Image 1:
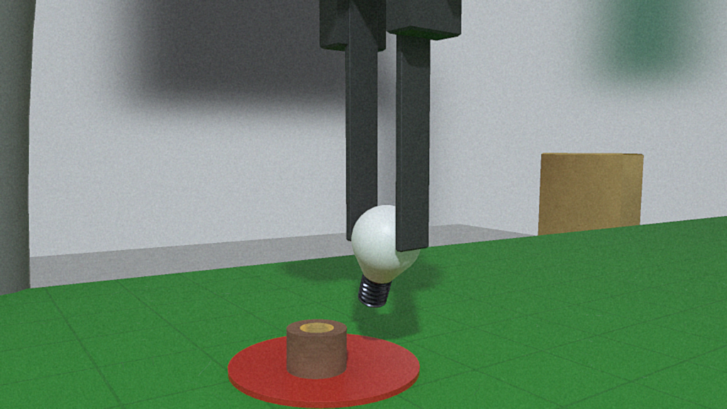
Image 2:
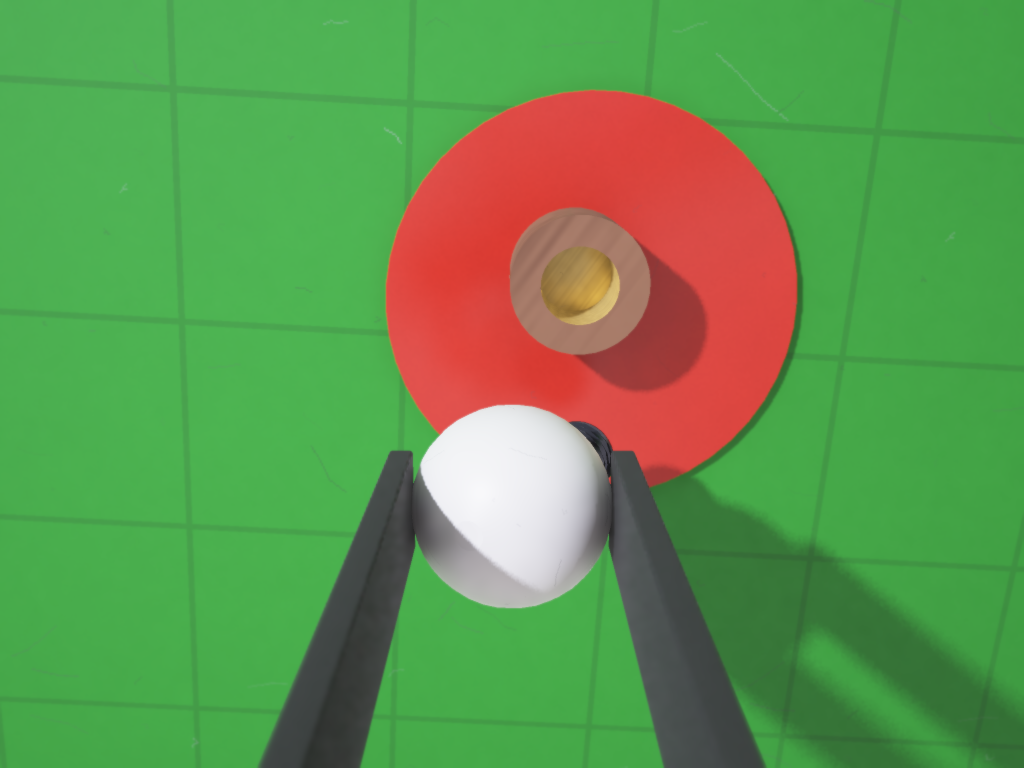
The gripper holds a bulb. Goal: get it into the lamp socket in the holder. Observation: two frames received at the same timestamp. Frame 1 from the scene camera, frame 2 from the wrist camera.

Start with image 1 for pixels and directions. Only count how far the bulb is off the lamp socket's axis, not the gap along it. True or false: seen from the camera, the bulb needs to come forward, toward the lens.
True

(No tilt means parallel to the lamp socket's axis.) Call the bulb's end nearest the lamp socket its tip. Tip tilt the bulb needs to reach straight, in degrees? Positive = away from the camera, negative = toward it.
-22°

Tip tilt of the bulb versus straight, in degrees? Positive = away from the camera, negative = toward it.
+22°

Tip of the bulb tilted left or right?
Left

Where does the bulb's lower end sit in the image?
(371, 299)

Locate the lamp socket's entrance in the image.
(316, 327)

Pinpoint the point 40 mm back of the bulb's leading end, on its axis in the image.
(390, 223)

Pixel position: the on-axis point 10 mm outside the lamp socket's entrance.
(317, 304)

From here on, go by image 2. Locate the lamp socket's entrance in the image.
(580, 286)

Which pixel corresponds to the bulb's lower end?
(579, 456)

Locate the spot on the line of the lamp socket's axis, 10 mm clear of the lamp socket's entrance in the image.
(584, 295)

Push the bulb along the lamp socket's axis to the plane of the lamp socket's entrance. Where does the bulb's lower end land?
(576, 442)

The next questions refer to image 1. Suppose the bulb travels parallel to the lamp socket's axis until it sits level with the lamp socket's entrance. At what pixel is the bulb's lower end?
(371, 316)

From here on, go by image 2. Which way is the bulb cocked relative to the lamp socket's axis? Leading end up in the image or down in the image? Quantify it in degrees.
Down, 5°

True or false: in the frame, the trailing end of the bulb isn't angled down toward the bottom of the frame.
True
